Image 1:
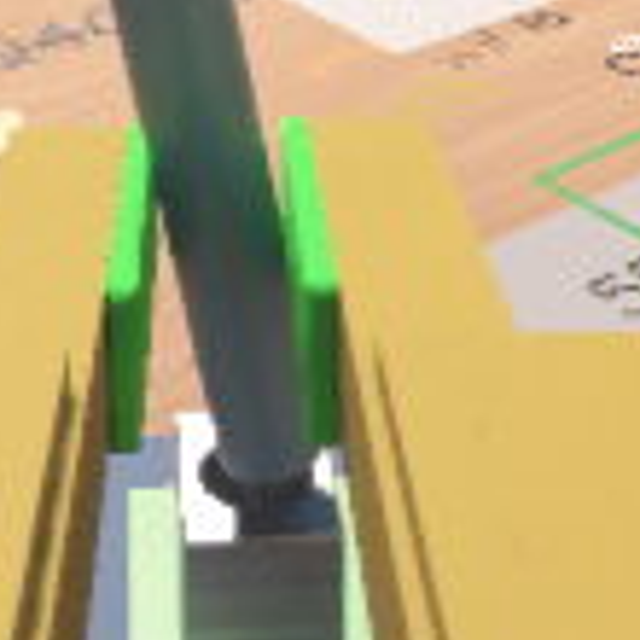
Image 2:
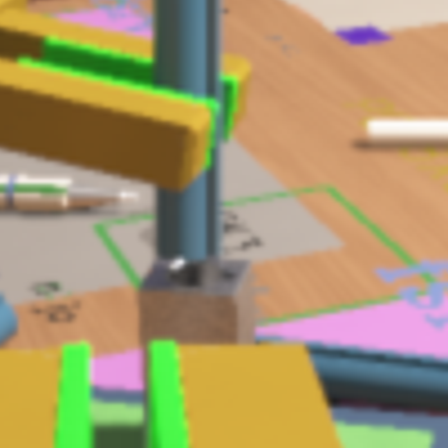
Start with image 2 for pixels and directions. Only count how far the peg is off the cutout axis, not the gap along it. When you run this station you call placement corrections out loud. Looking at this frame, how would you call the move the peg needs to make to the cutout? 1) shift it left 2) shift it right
2
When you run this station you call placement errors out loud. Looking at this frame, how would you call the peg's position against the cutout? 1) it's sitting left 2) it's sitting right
1
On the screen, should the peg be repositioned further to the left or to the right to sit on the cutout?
It should be repositioned further to the right.
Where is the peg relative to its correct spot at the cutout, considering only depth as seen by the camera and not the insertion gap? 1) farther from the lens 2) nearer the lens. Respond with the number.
2
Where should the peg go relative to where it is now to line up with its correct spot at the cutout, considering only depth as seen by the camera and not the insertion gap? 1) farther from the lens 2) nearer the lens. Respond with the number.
1
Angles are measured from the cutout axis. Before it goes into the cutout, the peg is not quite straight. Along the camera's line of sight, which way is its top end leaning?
Away from the camera
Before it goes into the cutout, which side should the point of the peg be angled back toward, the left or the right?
It should be angled back toward the right.
